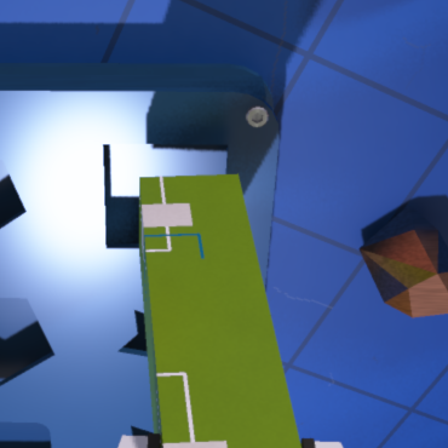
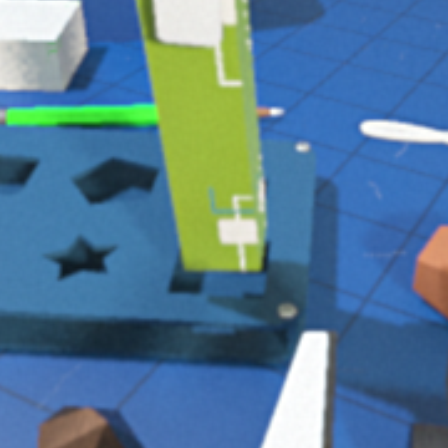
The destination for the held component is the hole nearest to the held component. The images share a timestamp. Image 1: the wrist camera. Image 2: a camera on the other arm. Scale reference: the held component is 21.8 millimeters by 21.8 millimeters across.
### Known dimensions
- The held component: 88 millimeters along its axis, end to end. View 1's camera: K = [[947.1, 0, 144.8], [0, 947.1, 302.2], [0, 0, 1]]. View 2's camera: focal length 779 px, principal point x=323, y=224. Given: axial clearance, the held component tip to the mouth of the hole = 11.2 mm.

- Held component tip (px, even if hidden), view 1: x=186, y=213
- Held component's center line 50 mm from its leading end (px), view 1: x=210, y=370
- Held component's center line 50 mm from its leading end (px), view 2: x=208, y=101
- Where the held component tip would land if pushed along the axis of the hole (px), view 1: x=185, y=188
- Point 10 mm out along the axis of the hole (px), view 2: x=220, y=240
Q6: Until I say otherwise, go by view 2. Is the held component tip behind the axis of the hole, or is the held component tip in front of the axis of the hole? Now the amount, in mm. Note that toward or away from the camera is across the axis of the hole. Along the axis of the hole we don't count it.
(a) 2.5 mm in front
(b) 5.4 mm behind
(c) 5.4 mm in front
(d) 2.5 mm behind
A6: c
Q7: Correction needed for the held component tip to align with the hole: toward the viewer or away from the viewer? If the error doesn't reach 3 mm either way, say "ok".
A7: Away
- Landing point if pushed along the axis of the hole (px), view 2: x=228, y=276
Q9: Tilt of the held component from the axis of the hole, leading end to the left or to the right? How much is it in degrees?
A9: Right, 5°
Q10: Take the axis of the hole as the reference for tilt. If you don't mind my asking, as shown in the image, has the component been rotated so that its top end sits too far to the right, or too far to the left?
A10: Its top end sits 5° too far to the left.
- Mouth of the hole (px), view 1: x=164, y=198
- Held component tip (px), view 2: x=227, y=247
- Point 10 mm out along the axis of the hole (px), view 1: x=164, y=221
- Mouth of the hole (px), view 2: x=221, y=265
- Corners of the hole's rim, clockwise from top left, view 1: x=102, y=144, x=228, y=144, x=222, y=249, x=105, y=248
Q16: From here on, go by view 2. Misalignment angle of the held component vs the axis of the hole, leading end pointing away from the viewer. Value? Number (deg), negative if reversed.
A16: 3
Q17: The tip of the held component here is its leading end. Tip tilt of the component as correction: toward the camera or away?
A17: As correction, the tip should be tilted 3° toward the camera.
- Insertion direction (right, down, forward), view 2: [-0.05, 0.81, 0.58]
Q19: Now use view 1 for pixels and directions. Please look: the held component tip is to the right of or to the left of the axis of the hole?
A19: Right
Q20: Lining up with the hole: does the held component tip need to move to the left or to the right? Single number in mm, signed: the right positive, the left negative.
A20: -5.1
